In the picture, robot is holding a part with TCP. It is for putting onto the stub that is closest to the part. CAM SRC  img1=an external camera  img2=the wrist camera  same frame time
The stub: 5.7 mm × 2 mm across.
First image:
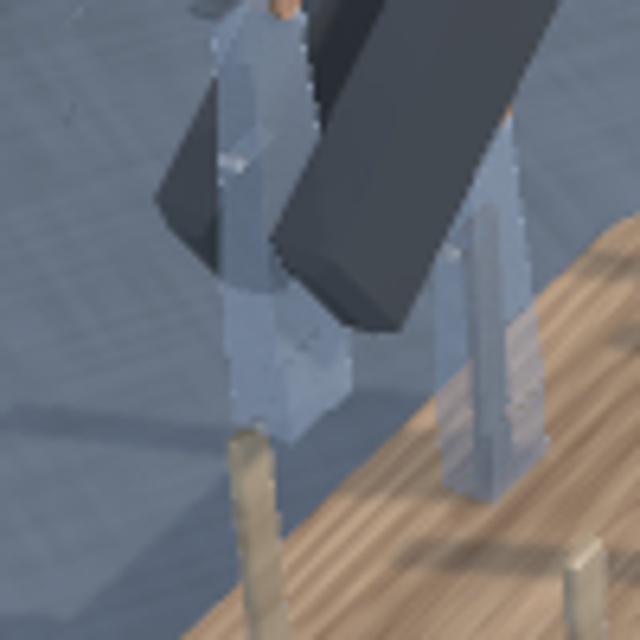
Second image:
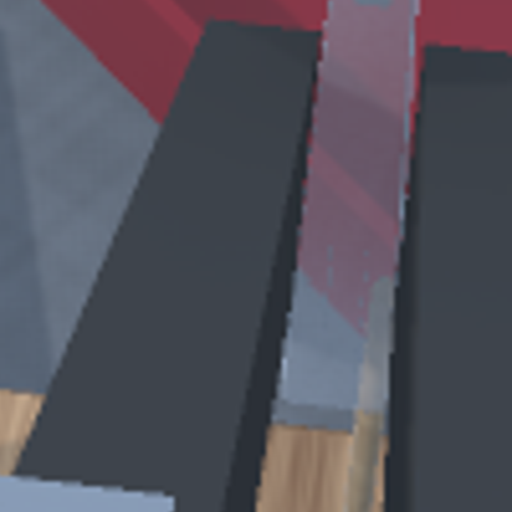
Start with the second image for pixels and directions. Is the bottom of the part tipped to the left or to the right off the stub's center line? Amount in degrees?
right, 1 deg
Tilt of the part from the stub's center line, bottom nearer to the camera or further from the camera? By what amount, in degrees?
nearer, 1 deg
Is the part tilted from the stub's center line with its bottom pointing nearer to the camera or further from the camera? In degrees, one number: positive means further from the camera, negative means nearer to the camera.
-1
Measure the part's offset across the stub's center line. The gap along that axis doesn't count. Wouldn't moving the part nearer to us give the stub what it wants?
No
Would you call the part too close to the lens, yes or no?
Yes
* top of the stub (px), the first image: [246, 428]
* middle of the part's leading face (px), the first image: [294, 406]
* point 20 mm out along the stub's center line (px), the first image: [228, 265]
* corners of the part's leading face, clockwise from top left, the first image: [233, 424], [295, 366], [354, 388], [293, 446]
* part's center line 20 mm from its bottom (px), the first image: [278, 245]
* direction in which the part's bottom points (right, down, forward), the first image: [0.00, 0.77, 0.64]
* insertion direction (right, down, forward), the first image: [0.00, 0.78, 0.63]
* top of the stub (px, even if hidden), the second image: [384, 304]
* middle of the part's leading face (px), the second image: [340, 345]
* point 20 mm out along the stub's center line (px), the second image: [409, 115]
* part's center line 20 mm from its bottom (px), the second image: [358, 152]
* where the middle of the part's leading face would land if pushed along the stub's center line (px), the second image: [339, 352]
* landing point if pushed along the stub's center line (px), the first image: [294, 412]
